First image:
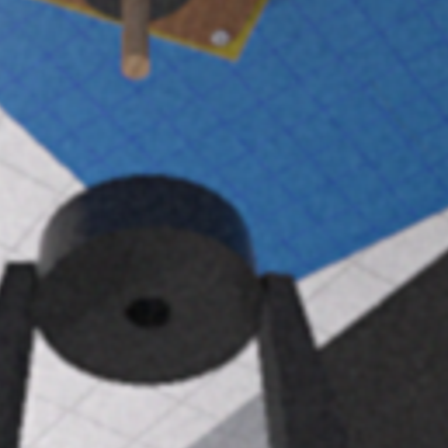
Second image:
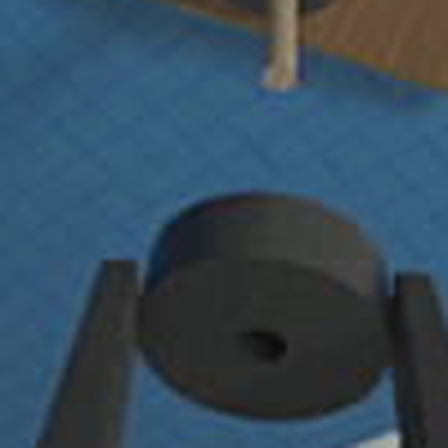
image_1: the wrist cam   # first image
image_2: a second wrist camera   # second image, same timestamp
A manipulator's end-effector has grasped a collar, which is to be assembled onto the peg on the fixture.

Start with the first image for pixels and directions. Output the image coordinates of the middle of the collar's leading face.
(144, 255)
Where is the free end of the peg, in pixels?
(135, 67)
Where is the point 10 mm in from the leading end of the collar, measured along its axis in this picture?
(147, 300)
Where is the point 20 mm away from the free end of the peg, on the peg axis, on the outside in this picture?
(135, 122)
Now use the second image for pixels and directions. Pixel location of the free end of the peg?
(280, 77)
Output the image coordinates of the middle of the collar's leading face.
(266, 277)
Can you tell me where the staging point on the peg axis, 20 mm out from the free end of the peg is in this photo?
(279, 144)
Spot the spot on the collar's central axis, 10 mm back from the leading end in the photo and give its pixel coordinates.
(261, 331)
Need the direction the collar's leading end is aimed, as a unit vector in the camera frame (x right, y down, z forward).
[0.14, -0.58, 0.80]
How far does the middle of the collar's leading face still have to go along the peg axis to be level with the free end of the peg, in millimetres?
54 mm
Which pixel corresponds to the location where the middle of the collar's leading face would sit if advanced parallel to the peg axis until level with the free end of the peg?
(271, 68)
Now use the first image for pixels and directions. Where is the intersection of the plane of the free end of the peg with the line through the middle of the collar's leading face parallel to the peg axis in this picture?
(144, 75)
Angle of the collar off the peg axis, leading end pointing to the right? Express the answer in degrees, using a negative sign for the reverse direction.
-3
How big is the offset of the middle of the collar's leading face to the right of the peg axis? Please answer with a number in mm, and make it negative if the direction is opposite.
2
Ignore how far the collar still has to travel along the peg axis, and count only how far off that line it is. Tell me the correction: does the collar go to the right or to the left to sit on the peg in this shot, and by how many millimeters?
To the left, 2 millimeters
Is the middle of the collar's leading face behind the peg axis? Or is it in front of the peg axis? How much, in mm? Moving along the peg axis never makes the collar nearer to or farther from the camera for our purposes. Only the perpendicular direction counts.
Behind, 2 mm
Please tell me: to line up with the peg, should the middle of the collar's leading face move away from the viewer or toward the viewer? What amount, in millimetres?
Toward, 2 mm
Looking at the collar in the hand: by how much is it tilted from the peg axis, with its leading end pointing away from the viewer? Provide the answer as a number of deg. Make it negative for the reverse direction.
1
